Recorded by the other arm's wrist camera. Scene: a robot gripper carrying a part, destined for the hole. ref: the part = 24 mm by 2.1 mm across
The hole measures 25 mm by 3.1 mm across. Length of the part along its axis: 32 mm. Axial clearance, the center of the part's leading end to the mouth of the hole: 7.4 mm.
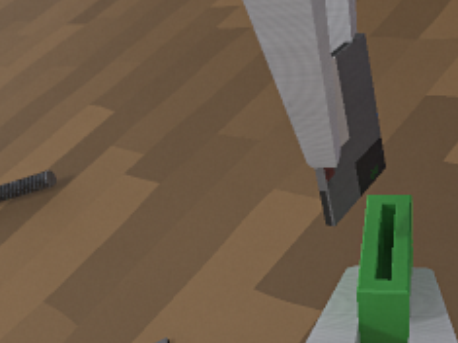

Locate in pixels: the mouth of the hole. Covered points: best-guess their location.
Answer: [386, 238]
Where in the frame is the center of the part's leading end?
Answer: [357, 195]
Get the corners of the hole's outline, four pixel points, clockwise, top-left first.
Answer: [381, 203], [395, 203], [391, 279], [375, 278]
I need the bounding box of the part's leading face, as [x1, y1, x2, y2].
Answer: [326, 167, 386, 227]
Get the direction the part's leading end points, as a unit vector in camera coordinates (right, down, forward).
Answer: [0.16, 0.89, 0.42]
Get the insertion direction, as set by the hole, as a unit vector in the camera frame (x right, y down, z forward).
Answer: [0.07, 0.86, 0.50]
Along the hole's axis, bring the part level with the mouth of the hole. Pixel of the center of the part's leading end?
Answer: [359, 223]
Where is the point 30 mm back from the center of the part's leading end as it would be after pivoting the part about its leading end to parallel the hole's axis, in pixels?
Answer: [350, 68]
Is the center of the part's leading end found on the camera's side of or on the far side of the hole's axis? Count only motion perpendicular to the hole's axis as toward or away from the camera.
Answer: Far side
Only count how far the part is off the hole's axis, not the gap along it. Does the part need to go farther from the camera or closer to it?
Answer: Closer to the camera, by 5.5 mm.
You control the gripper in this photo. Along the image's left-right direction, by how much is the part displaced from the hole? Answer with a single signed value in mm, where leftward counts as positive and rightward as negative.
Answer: +5.5 mm
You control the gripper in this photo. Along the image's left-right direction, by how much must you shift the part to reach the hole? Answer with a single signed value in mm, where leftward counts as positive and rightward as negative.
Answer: -5.5 mm
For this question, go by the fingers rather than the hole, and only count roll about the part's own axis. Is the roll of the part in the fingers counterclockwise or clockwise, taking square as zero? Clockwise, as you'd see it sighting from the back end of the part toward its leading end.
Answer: Clockwise
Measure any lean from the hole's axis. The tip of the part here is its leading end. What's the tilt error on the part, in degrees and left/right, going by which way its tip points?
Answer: 6° right
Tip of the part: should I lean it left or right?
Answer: Left.
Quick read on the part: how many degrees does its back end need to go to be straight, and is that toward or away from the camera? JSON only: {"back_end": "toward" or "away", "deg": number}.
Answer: {"back_end": "toward", "deg": 5}
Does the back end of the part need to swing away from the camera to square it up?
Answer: No
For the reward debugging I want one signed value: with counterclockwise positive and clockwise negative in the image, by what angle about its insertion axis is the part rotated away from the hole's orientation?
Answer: -22°
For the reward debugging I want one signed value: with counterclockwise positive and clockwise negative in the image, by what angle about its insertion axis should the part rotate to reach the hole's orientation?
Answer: 22°
